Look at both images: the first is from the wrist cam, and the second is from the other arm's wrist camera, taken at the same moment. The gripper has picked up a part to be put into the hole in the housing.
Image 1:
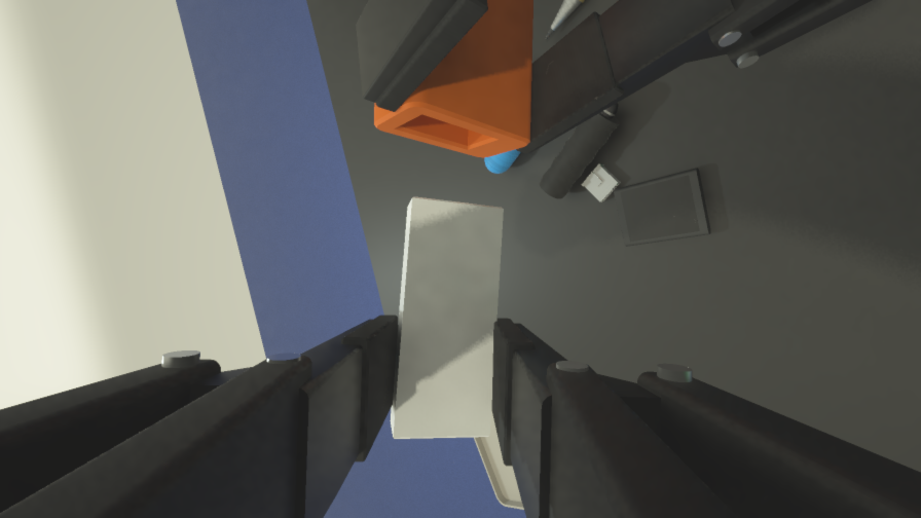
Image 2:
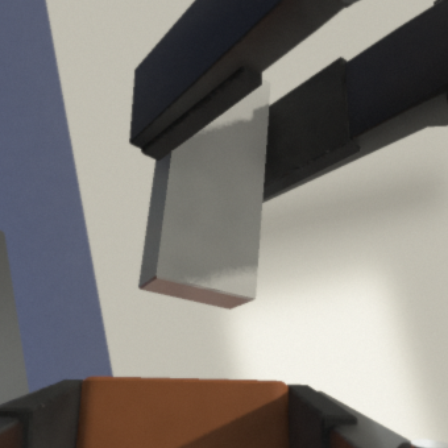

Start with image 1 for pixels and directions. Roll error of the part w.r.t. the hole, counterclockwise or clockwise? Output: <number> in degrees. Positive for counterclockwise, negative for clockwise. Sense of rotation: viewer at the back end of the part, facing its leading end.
26.0
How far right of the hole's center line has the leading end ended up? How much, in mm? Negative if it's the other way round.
2.7
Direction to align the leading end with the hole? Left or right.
left
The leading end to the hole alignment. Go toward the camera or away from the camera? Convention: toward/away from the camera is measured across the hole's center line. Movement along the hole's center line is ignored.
away
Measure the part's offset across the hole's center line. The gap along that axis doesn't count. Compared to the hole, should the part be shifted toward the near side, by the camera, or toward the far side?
Toward the far side, 1.4 mm.
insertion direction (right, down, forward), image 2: [-0.02, 0.96, -0.28]
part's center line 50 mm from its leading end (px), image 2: (213, 128)
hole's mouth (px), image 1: (447, 134)
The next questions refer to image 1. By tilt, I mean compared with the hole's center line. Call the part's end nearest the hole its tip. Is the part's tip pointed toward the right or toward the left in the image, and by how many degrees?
Toward the right, 2.4°
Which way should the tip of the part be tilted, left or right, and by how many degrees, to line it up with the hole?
Left, 2.4 degrees
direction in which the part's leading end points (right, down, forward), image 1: [0.07, -0.99, 0.08]
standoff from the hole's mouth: 22.9 mm
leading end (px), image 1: (454, 206)
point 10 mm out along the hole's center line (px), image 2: (200, 346)
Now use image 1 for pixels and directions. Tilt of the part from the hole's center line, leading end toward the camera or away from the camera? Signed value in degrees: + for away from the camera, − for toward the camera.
3.5
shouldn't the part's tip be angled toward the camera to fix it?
yes
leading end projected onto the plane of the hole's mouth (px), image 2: (194, 383)
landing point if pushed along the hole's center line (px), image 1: (456, 133)
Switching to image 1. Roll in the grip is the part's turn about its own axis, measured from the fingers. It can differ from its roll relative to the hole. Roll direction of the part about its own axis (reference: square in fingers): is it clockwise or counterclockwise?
clockwise
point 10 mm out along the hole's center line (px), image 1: (446, 165)
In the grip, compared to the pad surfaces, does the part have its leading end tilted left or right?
right
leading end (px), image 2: (196, 295)
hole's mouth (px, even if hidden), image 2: (199, 385)
